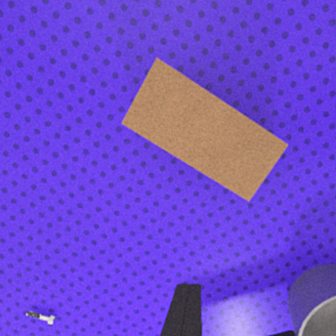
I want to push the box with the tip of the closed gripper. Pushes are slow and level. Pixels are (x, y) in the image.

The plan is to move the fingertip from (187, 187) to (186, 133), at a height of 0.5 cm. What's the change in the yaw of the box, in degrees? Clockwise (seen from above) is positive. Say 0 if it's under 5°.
21
